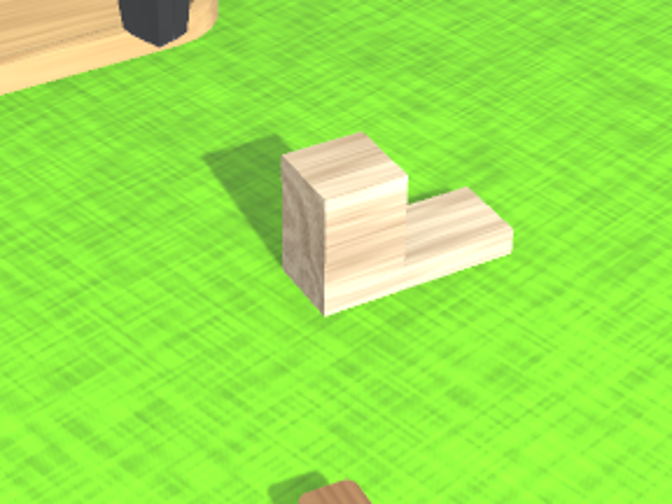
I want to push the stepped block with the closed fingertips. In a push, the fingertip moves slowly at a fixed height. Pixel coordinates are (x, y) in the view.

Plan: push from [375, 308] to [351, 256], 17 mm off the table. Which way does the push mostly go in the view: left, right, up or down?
up

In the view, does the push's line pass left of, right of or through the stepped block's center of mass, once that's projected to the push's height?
Left of it

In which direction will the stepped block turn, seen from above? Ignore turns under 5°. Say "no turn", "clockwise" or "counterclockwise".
clockwise
